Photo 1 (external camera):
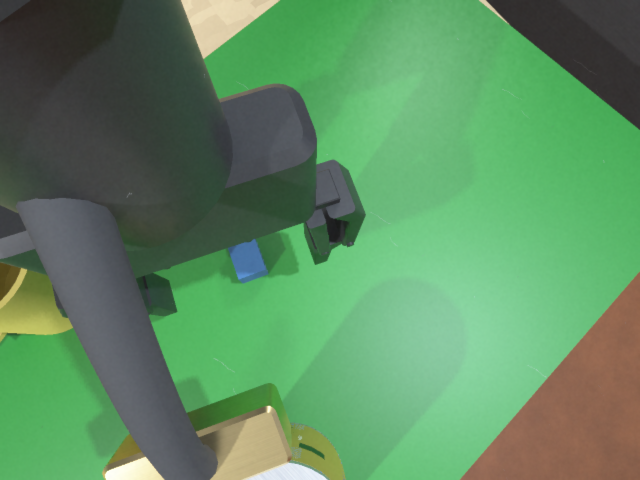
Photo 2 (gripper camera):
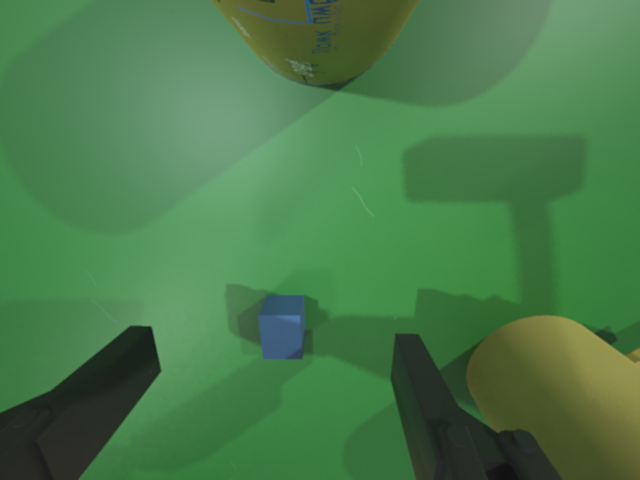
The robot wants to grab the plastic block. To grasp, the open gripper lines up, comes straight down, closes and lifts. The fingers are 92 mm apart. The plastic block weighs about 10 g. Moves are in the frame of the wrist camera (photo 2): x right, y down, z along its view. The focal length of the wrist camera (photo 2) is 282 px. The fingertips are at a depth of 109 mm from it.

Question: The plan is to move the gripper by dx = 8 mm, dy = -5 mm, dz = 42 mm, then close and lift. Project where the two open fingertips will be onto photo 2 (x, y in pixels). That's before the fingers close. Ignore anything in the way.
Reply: [216, 310] and [387, 315]

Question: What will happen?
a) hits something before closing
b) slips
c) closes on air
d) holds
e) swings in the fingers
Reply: d

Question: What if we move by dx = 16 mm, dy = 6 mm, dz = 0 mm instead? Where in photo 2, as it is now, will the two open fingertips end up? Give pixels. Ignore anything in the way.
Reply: [198, 364] and [435, 372]

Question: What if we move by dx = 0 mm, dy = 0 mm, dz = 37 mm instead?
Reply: [198, 322] and [373, 327]
